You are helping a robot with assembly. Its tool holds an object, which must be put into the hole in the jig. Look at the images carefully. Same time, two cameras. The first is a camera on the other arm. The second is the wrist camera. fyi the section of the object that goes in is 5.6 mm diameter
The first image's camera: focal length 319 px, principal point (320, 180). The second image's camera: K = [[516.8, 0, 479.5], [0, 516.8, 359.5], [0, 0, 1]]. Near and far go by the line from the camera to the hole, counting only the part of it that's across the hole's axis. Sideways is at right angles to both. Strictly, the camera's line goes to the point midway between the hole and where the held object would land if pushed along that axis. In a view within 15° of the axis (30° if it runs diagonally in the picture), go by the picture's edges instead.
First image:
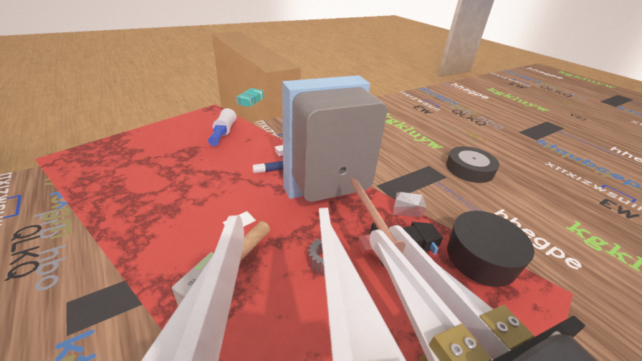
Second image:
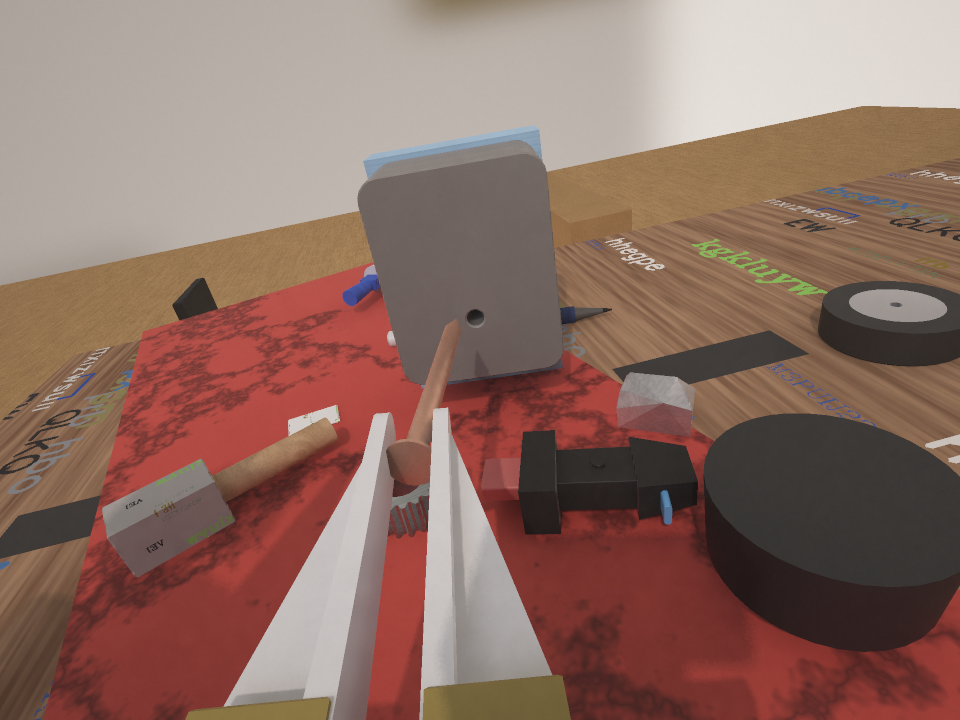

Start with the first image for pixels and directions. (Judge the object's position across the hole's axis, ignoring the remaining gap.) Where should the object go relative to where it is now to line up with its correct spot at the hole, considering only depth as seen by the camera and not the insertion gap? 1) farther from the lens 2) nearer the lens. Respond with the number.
1
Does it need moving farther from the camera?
Yes.
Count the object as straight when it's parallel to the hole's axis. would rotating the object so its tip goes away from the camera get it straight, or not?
no
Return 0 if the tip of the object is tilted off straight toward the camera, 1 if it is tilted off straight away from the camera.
1
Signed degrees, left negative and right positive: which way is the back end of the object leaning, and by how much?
-4.1°
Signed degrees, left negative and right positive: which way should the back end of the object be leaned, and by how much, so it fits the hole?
+4.1°
